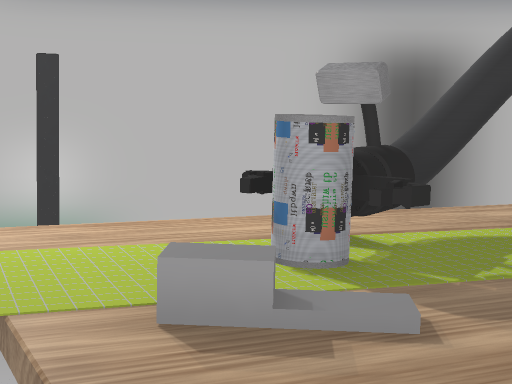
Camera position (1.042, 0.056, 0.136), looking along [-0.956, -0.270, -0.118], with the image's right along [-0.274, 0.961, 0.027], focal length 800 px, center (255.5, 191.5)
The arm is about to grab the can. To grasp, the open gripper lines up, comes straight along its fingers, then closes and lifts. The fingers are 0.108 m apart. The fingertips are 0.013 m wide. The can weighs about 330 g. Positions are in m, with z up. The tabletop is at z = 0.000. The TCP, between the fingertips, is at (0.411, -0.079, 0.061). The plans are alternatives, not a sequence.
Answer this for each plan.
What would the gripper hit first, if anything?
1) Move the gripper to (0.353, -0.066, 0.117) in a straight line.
Nothing
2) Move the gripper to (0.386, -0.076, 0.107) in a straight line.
Nothing
